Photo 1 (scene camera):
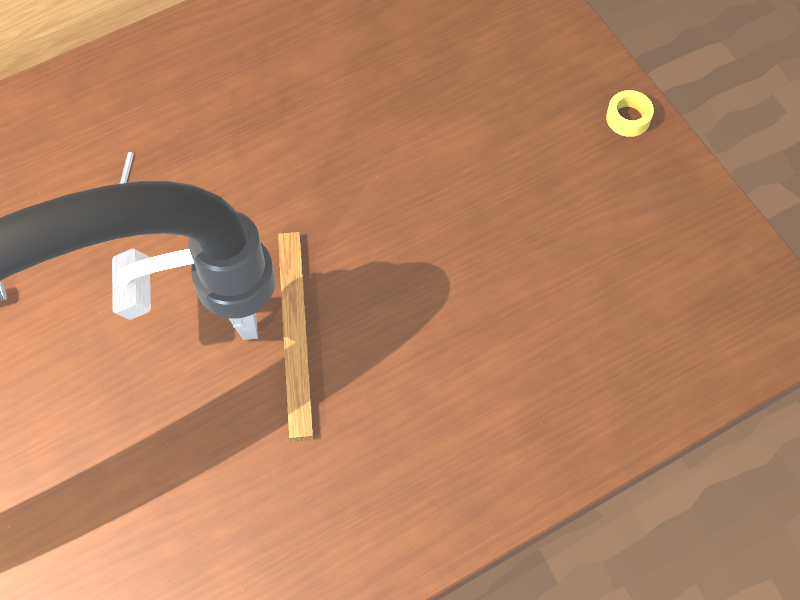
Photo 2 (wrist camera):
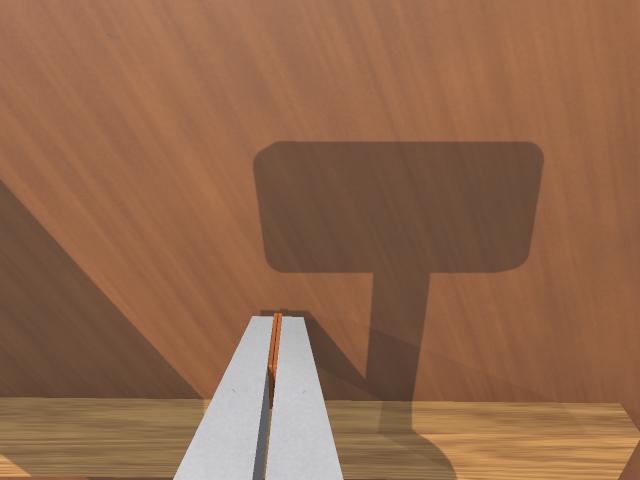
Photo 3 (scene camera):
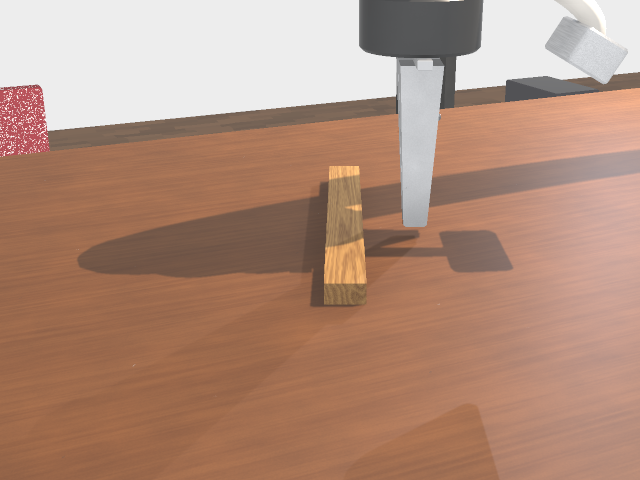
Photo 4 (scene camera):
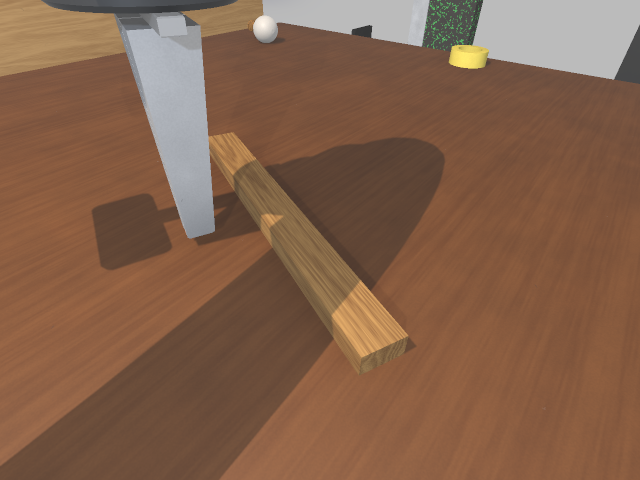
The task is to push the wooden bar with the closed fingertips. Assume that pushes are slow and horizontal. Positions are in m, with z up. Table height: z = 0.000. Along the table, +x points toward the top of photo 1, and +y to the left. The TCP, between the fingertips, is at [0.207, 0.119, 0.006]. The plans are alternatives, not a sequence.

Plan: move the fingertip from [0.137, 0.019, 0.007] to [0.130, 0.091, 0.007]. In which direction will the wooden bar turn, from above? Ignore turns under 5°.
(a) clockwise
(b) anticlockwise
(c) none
a

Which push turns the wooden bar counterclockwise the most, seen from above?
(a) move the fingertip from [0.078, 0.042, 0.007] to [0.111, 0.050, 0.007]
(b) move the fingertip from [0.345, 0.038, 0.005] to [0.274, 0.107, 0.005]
(b)

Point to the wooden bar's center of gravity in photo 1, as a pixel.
[295, 333]

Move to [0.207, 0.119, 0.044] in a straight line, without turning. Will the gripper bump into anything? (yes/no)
no

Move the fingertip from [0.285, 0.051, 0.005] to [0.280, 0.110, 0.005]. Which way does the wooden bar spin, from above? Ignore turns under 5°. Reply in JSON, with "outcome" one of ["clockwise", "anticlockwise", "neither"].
{"outcome": "anticlockwise"}

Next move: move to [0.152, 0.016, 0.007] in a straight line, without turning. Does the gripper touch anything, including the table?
Yes

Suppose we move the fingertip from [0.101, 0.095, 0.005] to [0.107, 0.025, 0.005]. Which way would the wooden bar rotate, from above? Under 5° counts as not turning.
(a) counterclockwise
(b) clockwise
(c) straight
a

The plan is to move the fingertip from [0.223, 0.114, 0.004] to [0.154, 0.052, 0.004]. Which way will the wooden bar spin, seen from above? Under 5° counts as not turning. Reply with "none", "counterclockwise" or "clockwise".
counterclockwise

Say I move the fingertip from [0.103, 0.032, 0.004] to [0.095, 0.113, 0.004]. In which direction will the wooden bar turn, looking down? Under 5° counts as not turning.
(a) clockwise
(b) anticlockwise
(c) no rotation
a
